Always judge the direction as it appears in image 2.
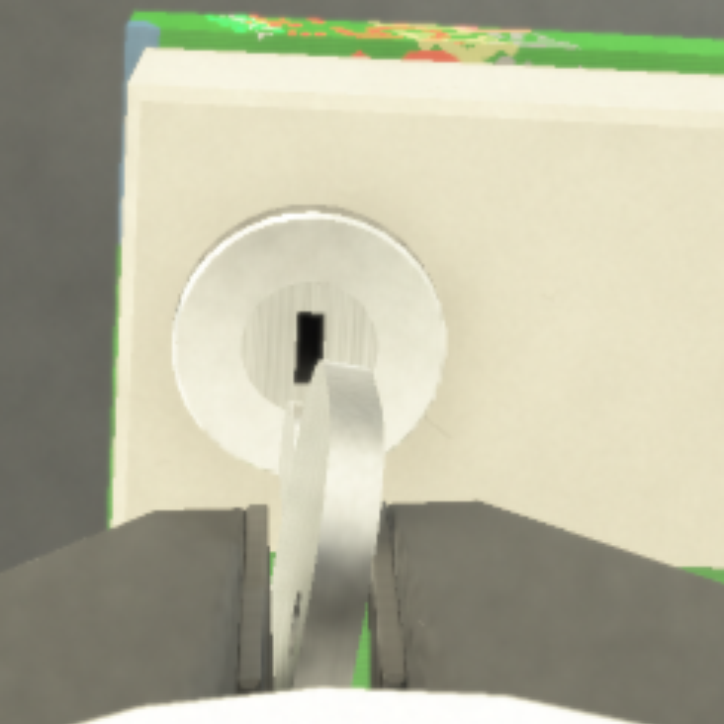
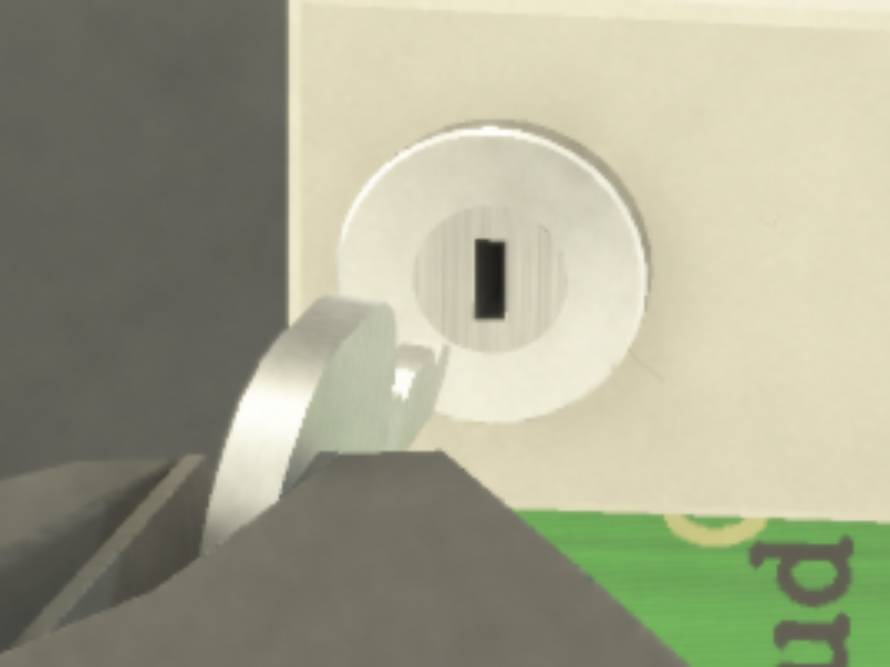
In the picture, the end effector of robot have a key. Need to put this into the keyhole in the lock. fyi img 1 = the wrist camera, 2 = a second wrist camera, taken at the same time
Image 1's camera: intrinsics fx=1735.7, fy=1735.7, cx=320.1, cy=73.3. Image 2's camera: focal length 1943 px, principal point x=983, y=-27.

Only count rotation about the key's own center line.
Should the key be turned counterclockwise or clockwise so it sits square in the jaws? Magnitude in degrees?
12° counterclockwise
